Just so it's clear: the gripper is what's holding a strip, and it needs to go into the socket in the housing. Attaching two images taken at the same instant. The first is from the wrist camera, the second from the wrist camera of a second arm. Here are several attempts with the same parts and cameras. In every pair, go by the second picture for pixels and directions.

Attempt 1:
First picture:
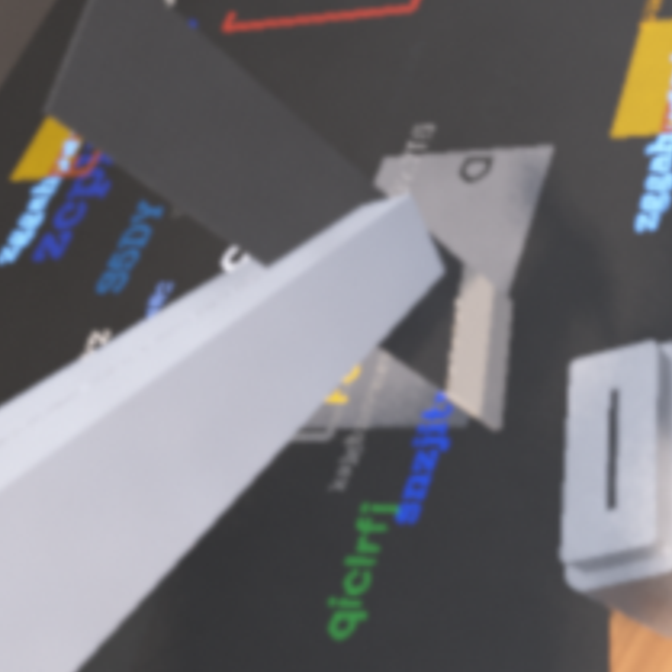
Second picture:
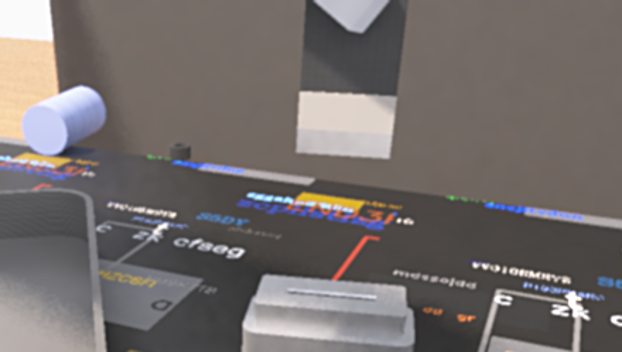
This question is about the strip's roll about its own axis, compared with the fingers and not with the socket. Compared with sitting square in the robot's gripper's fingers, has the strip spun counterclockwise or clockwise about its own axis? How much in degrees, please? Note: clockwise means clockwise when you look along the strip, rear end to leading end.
0°
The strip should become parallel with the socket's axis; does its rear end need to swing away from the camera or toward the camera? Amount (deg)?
0°
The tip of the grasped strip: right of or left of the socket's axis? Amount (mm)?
0.1 mm left

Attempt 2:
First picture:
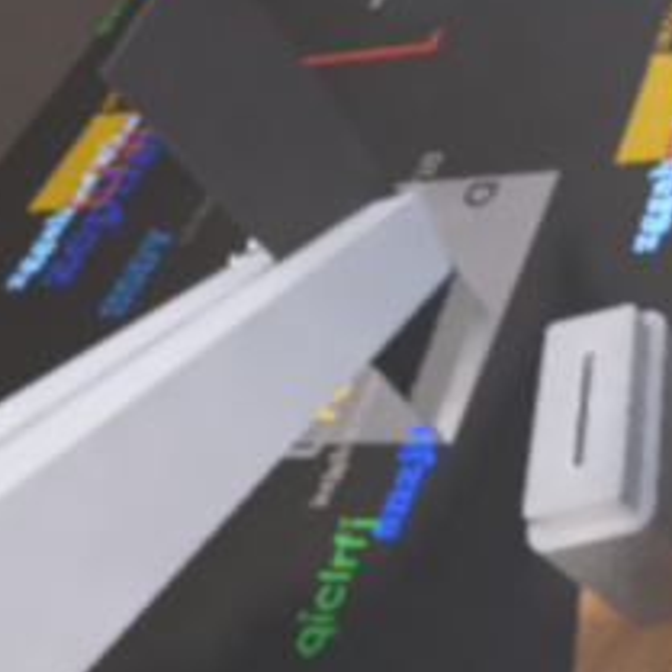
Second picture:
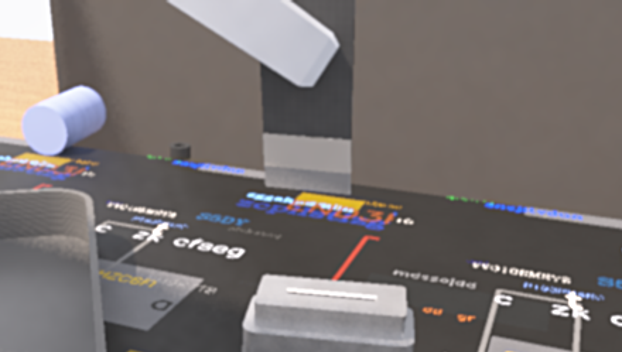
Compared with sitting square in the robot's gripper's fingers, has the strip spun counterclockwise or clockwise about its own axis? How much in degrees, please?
11° clockwise
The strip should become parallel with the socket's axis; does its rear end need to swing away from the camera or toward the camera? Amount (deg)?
9° away
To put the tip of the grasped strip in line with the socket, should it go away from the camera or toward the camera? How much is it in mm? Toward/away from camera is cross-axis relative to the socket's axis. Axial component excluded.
3.8 mm toward
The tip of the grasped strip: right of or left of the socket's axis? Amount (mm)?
5.7 mm left

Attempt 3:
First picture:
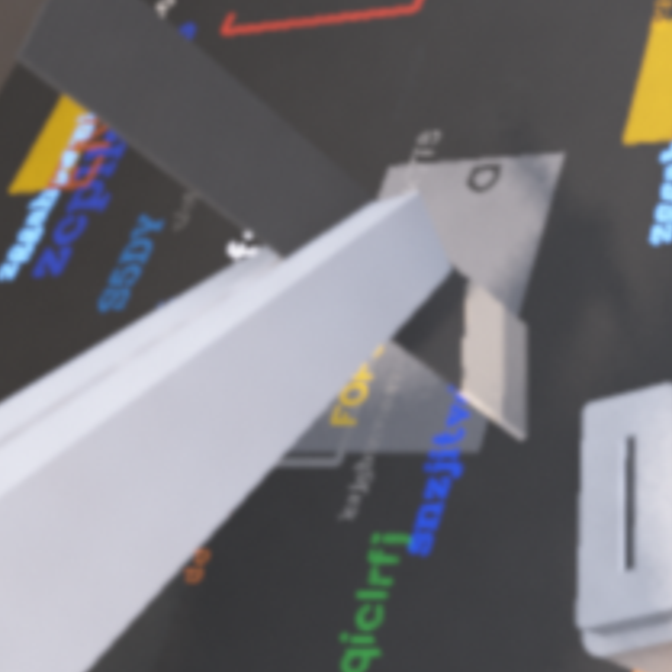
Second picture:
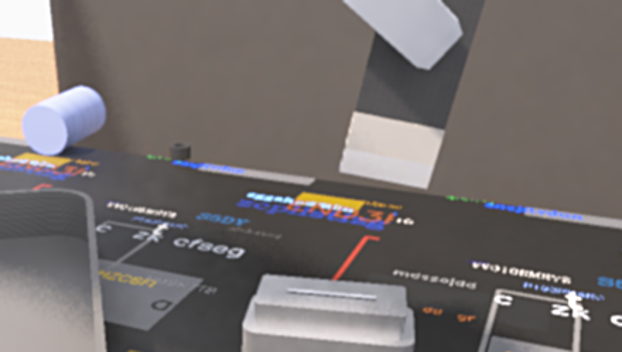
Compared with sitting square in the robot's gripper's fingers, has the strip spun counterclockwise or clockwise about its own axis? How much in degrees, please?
10° counterclockwise
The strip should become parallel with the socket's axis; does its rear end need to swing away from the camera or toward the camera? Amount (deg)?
6° toward
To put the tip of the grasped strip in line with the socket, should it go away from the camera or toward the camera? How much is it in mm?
1.4 mm toward
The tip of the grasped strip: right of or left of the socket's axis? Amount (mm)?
7.2 mm right

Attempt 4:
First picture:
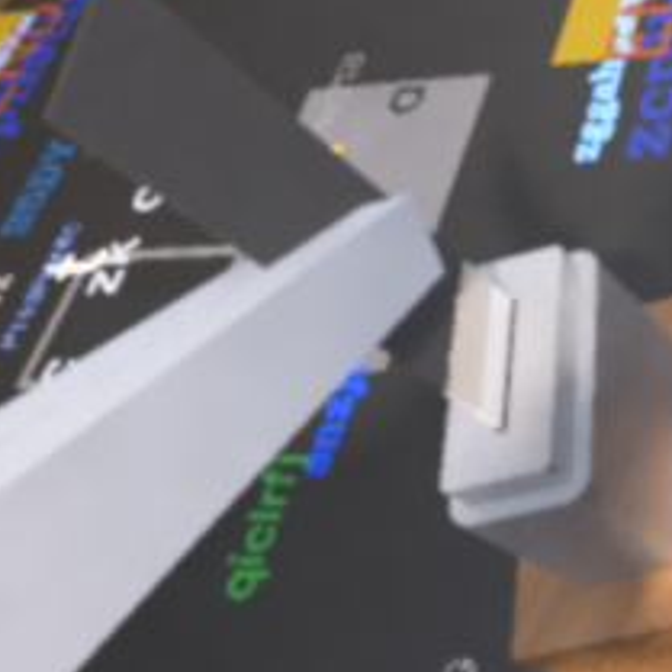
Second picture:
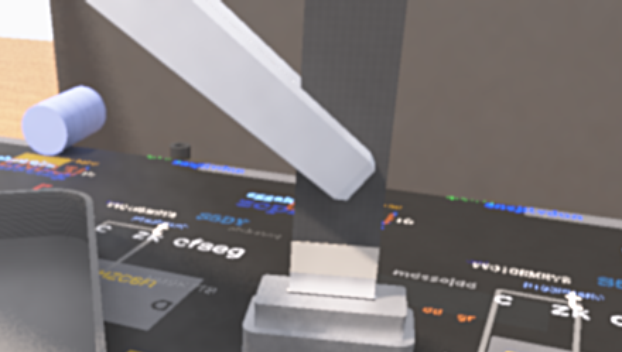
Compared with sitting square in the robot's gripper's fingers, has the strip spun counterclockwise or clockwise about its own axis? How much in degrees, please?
0°
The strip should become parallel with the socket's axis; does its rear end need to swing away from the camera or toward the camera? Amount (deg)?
0°
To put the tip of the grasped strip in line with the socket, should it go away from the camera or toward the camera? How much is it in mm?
0.0 mm
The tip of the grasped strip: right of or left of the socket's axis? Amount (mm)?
0.0 mm
